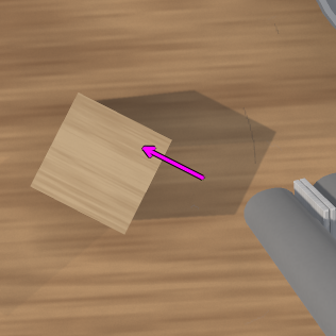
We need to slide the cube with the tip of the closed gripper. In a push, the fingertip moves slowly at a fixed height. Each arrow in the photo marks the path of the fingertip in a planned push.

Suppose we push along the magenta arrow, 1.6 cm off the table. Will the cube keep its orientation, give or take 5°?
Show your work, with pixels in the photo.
The push goes from (202, 177) to (144, 148).
In the photo, it goes mostly left.
The center of mass is at (99, 162).
The push's line passes above the center of mass.
Pushing left, above the center of mass, turns it counterclockwise.
Answer: No
